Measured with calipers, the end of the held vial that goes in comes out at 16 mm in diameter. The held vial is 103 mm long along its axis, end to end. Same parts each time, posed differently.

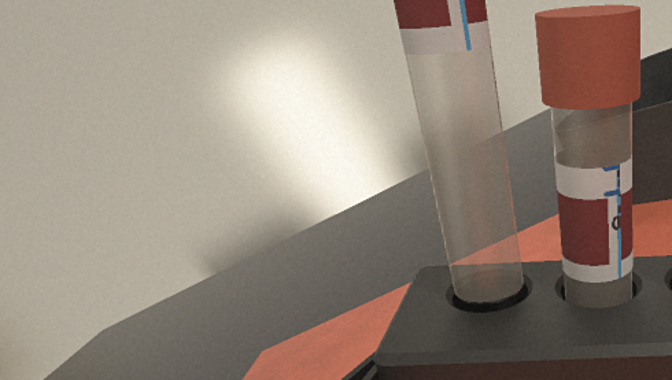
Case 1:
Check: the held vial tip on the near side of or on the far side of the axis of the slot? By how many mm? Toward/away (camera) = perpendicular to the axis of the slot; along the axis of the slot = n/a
2 mm to the near side
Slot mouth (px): (489, 289)
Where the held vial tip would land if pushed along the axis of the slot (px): (490, 294)
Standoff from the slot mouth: 1 mm

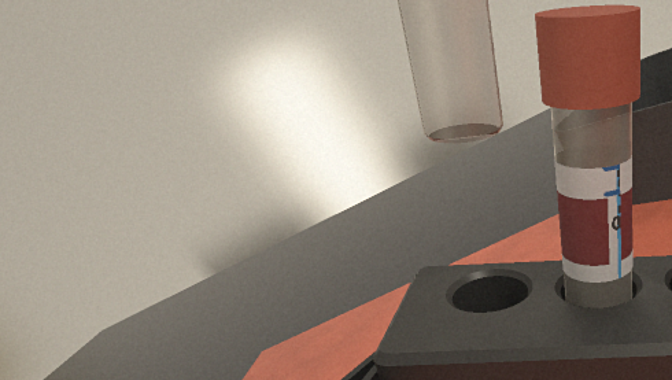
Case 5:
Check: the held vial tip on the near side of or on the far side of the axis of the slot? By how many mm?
0 mm
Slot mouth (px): (489, 289)
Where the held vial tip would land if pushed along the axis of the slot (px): (489, 289)
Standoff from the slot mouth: 37 mm

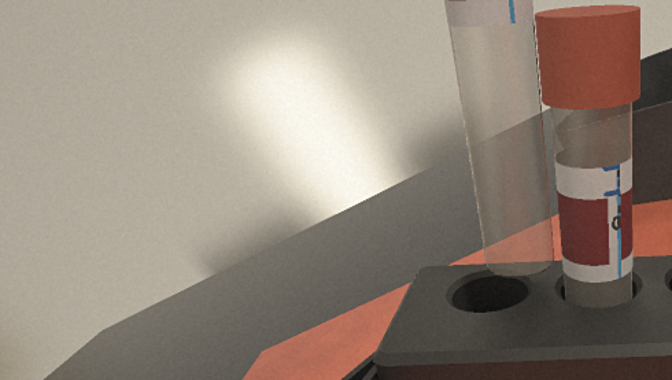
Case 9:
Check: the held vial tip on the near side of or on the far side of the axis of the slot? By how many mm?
1 mm to the far side
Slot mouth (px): (489, 289)
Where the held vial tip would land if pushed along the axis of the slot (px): (523, 282)
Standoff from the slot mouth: 5 mm

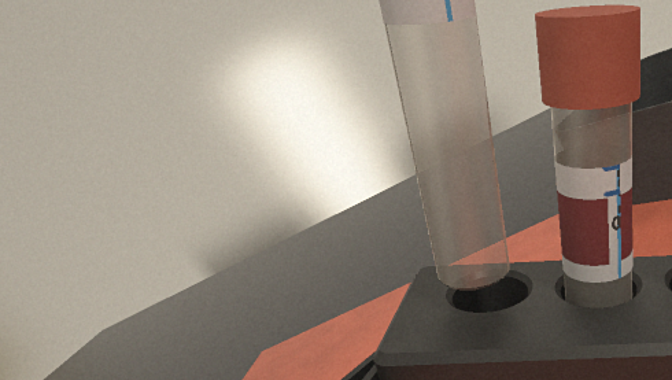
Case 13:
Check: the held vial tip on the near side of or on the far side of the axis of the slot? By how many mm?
4 mm to the near side
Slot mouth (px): (489, 289)
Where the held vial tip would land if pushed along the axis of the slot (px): (479, 300)
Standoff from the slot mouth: 7 mm

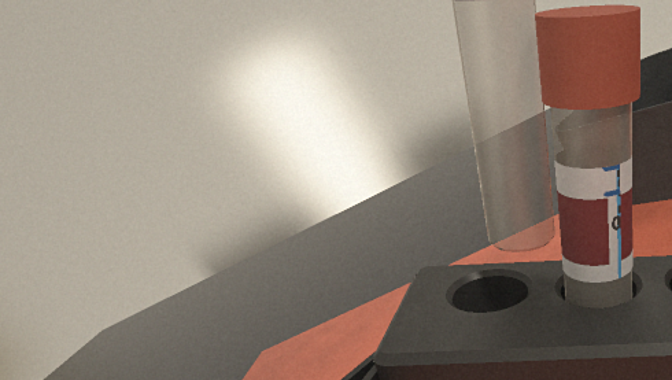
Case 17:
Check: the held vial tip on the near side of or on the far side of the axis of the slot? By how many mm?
7 mm to the far side
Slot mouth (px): (489, 289)
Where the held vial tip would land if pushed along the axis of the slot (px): (526, 270)
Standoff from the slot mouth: 9 mm

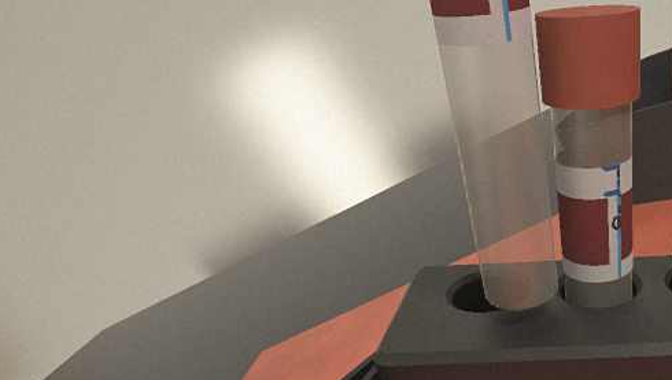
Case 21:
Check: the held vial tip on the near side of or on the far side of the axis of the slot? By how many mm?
11 mm to the near side
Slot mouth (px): (489, 289)
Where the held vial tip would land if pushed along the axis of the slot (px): (524, 309)
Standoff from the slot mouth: 4 mm

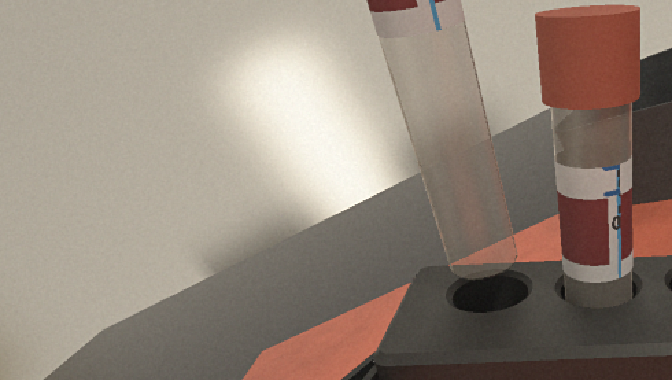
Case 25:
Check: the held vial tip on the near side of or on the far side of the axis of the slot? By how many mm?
3 mm to the far side
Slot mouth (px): (489, 289)
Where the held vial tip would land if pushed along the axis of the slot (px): (488, 283)
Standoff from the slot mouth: 6 mm

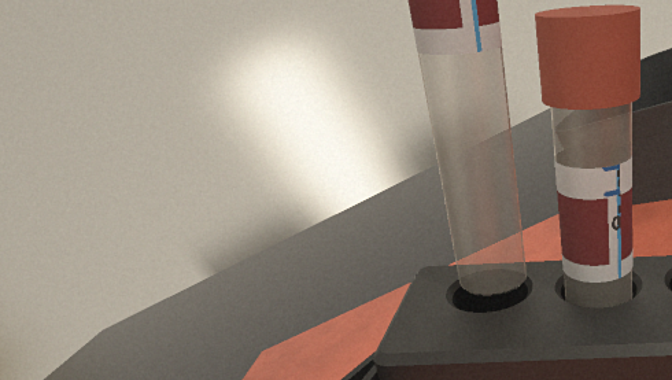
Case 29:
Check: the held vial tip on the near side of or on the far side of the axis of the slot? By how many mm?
2 mm to the far side
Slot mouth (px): (489, 289)
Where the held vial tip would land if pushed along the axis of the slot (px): (494, 284)
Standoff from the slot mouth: 1 mm
